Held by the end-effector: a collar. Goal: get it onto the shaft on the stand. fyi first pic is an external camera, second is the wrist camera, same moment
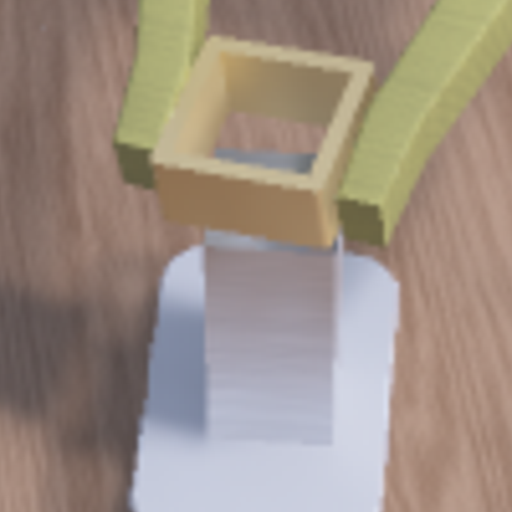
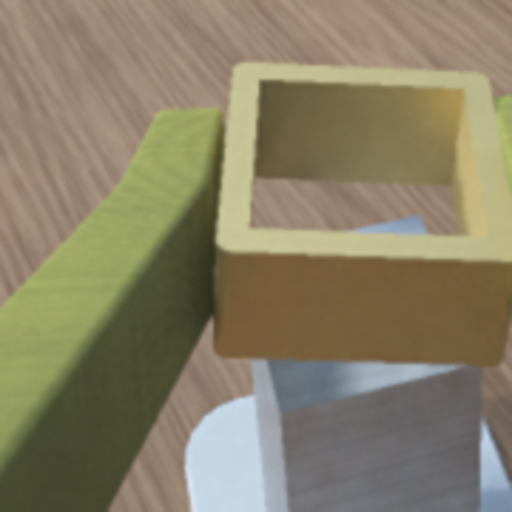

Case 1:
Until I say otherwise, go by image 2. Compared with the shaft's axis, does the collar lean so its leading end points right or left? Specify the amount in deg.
6.1° left
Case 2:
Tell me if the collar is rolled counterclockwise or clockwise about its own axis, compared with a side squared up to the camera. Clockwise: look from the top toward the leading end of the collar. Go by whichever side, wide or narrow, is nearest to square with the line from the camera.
counterclockwise
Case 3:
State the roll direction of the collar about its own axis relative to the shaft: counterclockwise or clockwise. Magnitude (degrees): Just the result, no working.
13.7° clockwise
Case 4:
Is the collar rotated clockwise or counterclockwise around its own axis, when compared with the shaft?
clockwise
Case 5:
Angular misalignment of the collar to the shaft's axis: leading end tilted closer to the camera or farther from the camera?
closer
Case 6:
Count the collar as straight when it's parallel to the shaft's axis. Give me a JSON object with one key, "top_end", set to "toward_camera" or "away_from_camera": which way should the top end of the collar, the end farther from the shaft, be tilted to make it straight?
{"top_end": "toward_camera"}
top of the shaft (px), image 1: (275, 200)
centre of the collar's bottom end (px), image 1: (273, 171)
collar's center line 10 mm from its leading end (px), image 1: (267, 135)
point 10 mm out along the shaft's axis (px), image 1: (275, 165)
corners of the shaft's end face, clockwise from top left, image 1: (215, 148), (345, 156), (336, 254), (202, 246)
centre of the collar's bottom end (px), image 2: (355, 255)
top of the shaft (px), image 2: (355, 305)
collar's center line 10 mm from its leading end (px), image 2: (361, 194)
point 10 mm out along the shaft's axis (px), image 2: (353, 249)
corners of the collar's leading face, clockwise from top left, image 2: (230, 159), (473, 169), (505, 369), (211, 359)
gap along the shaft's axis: 8.6 mm
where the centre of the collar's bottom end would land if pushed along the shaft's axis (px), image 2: (357, 303)
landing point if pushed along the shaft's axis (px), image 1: (273, 201)
